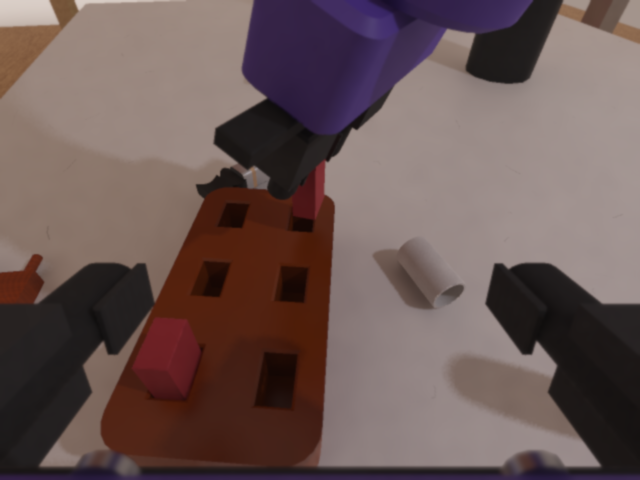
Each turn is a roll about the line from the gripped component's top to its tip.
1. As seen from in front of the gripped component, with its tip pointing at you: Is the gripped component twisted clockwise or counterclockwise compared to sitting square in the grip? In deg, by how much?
17° clockwise

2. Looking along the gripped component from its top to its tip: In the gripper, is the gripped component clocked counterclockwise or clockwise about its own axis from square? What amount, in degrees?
17° counterclockwise

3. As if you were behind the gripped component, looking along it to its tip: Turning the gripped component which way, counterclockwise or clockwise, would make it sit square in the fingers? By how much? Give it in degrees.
17° clockwise

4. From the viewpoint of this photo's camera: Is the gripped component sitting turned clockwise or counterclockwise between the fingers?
Counterclockwise
